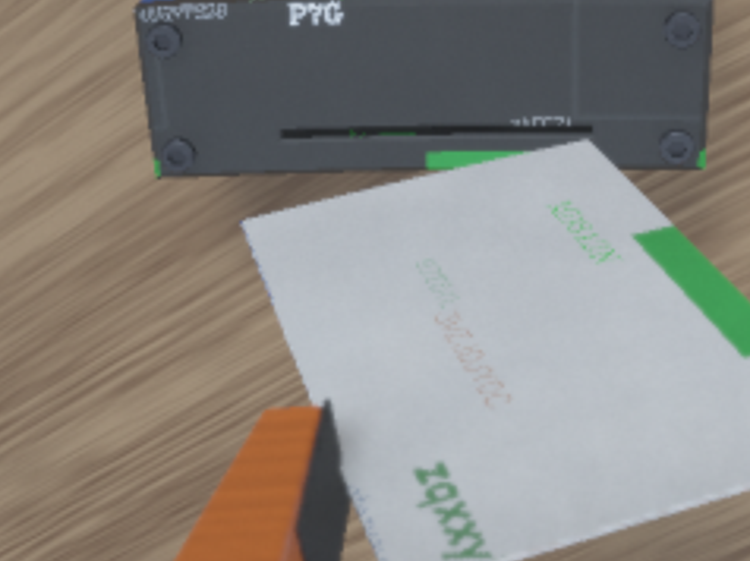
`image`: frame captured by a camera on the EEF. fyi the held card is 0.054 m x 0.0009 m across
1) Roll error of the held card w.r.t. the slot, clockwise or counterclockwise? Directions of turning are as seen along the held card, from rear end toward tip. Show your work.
Across its tip, its midline runs from x=250, y=220 to x=578, y=143
Matched to the slot, that would run from x=248, y=209 to x=578, y=154
So it's rolled about 4° counterclockwise
Final answer: counterclockwise
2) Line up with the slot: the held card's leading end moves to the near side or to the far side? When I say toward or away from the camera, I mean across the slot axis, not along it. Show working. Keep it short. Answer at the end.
Tip at x=418, y=179, slot at x=435, y=132
Gap along the axis ≈ 37.6 mm
Pushed straight in, it lands at x=435, y=90
Its miss has a component of 41.5 px to the near side
Scale that way ≈ 5.3 px/mm
Offset = 41.5 / 5.3 = 7.8 mm
Final answer: far side
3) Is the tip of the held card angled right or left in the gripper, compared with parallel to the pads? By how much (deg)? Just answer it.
20° left
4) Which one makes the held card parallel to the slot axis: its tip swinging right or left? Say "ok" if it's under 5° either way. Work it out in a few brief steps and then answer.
Tip at x=418, y=179
50 mm back along its center line: x=531, y=341
If it were straight, that would be at x=384, y=357
The difference has a component of 141.7 px right
At about 8.44 px/mm, that's 141.7 / 8.44 = 16.8 mm
Its rear end leans asin(16.8 / 50) = 20° that way, so its tip points left
Final answer: right
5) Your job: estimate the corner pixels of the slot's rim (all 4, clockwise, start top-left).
x=285, y=131, x=587, y=126, x=587, y=135, x=286, y=139
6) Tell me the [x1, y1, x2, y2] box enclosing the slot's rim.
[285, 126, 587, 139]
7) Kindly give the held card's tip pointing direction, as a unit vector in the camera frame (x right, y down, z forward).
[-0.37, -0.56, 0.74]
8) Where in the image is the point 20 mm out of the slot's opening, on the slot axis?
x=426, y=179
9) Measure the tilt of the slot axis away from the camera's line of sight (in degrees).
23
